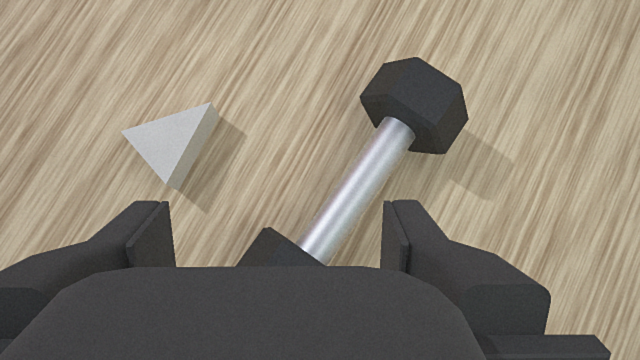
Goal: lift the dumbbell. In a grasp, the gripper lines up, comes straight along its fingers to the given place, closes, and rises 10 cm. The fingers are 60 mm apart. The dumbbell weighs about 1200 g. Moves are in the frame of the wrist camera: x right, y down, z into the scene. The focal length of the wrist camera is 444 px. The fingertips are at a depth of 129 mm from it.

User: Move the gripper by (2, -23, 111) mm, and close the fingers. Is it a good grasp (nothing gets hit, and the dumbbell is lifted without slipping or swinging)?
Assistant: No.
